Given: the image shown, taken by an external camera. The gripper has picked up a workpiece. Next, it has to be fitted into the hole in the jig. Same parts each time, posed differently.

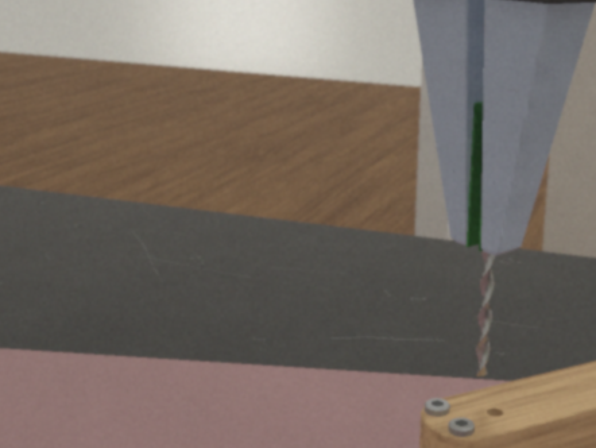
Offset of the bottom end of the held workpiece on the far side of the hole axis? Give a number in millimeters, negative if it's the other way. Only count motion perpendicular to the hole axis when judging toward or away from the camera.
+2.5
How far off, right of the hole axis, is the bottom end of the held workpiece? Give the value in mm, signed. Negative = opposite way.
-3.9
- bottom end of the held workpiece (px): (481, 374)
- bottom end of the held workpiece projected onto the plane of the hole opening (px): (479, 406)
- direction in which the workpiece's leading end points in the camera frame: [-0.04, 0.97, 0.24]

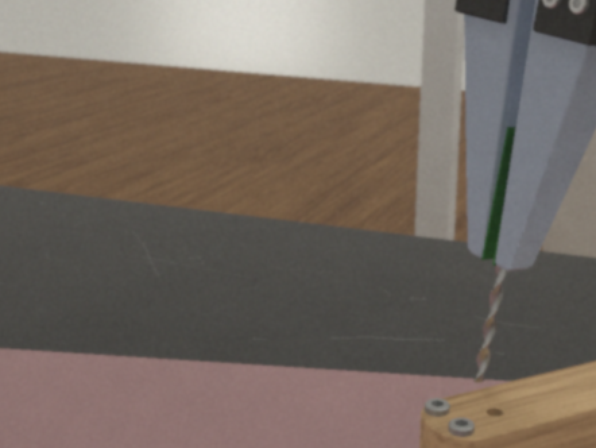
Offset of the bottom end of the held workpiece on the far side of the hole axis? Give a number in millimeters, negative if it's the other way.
+15.9
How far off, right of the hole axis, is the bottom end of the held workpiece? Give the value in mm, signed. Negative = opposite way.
-4.6
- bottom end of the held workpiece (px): (478, 381)
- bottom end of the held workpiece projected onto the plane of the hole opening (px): (478, 382)
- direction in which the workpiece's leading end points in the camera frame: [-0.17, 0.96, 0.22]

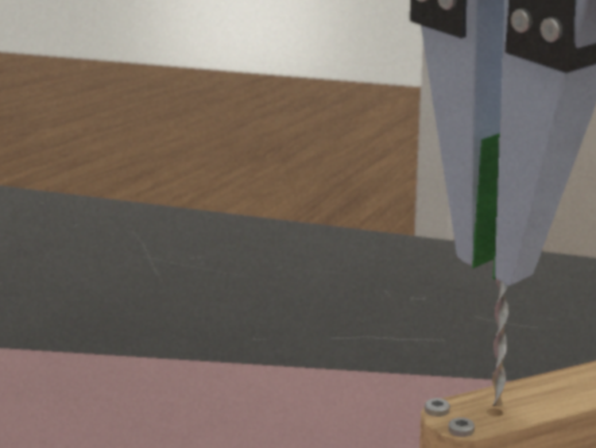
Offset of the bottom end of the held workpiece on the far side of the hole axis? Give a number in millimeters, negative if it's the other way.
+3.1
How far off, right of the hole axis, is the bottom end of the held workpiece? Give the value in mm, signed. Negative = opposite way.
+0.6
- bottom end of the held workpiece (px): (497, 405)
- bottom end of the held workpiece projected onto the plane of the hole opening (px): (497, 406)
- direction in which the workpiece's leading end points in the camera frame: [-0.04, 1.00, 0.03]

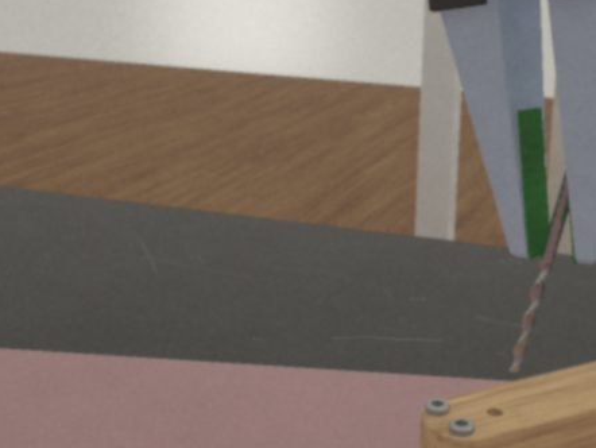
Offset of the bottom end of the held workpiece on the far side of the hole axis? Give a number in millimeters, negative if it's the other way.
+5.3
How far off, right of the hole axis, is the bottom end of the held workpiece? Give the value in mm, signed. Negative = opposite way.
+4.0
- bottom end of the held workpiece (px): (513, 370)
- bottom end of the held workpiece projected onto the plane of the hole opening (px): (511, 403)
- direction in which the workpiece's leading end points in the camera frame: [-0.20, 0.89, 0.41]
